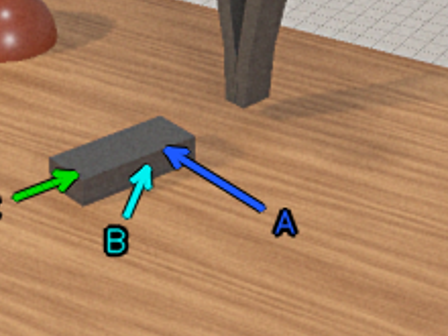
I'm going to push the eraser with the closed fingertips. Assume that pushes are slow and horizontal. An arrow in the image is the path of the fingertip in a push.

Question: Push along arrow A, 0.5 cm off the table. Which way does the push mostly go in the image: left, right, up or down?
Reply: left

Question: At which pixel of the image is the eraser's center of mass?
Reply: (122, 159)

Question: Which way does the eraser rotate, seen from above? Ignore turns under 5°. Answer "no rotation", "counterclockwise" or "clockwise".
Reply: counterclockwise
